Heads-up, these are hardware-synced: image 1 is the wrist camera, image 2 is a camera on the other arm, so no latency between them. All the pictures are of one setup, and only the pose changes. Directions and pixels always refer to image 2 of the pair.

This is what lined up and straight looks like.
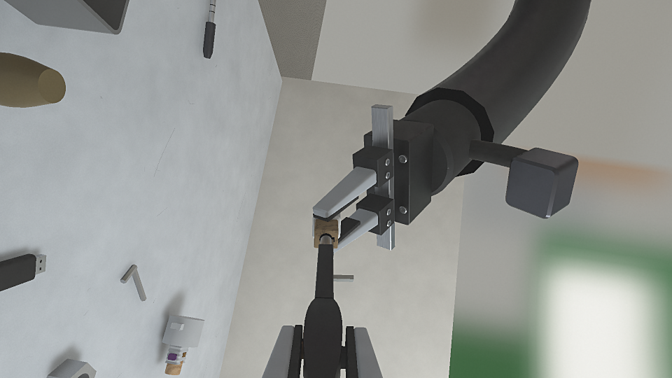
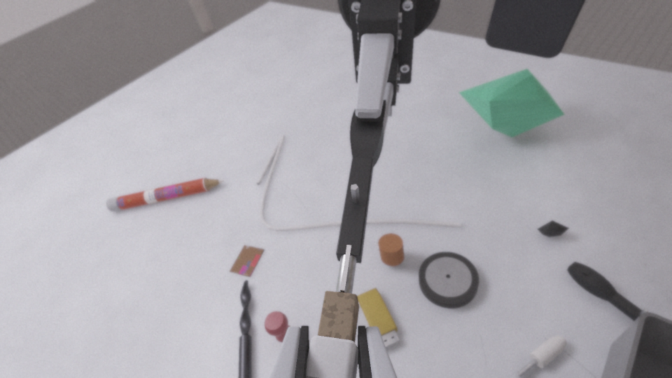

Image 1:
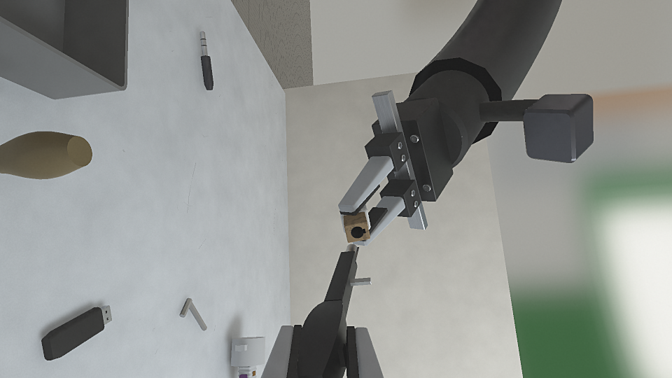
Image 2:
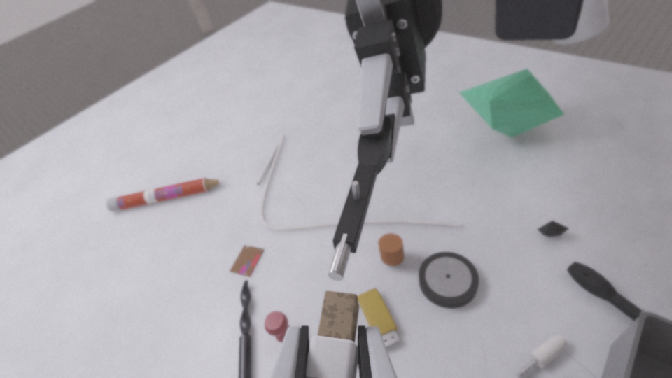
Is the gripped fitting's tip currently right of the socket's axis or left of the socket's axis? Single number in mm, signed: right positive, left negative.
-3.4

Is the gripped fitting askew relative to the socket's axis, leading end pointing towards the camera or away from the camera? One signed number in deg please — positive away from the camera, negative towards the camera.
-8
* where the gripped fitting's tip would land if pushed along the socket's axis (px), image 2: (331, 300)
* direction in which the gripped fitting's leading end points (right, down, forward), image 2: [-0.27, 0.72, -0.65]
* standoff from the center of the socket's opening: 7.9 mm

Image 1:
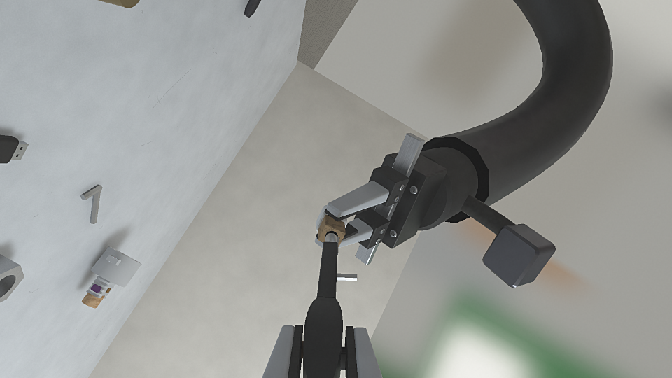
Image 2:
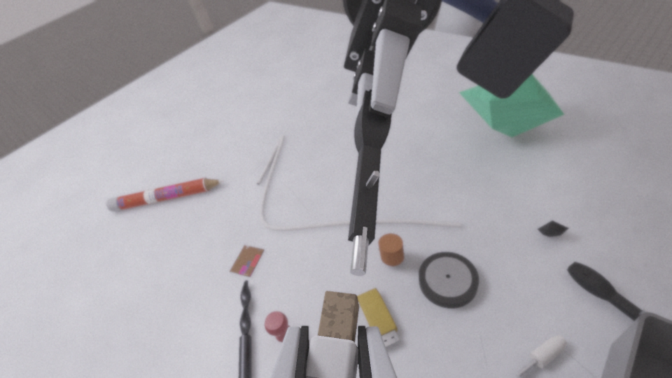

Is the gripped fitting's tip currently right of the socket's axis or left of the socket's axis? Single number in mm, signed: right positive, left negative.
3.5

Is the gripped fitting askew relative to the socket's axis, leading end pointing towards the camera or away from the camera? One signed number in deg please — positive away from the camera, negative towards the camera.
-2
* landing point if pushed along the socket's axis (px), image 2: (354, 301)
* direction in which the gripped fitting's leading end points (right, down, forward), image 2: [-0.13, 0.81, -0.57]
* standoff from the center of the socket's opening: 9.2 mm

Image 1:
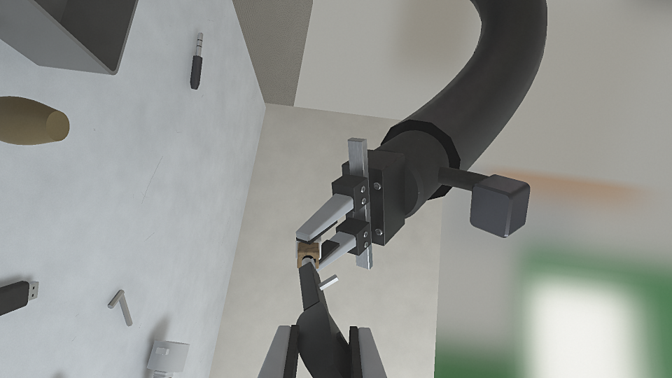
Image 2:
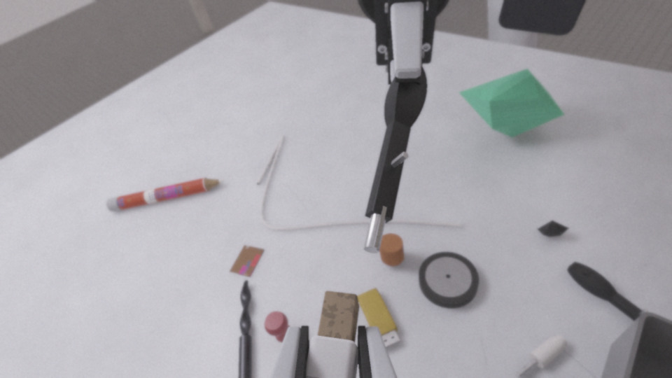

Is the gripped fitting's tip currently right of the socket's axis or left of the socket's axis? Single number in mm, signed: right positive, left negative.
6.8

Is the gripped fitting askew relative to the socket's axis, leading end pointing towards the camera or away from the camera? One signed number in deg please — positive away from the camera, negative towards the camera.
5
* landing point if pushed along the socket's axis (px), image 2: (365, 301)
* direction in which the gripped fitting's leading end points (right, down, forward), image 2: [-0.26, 0.85, -0.46]
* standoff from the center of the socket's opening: 16.8 mm

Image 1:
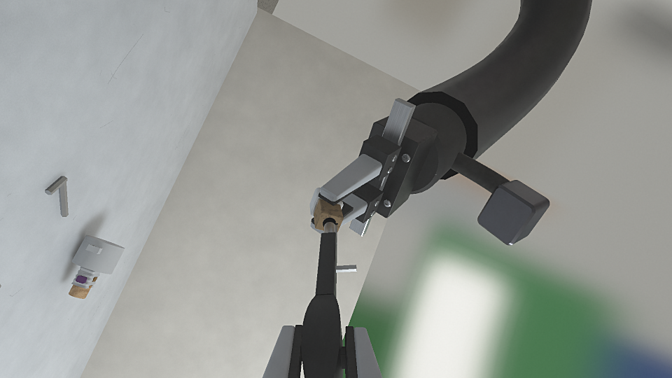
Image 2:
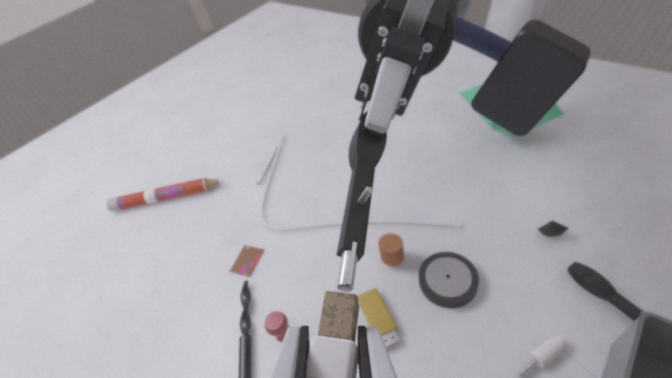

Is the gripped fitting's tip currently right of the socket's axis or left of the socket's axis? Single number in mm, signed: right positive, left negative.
0.1

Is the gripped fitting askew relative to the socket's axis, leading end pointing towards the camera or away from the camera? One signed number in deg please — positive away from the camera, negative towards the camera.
-7
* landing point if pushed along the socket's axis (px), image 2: (343, 298)
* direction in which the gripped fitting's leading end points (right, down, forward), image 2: [-0.17, 0.74, -0.65]
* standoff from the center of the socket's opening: 3.1 mm
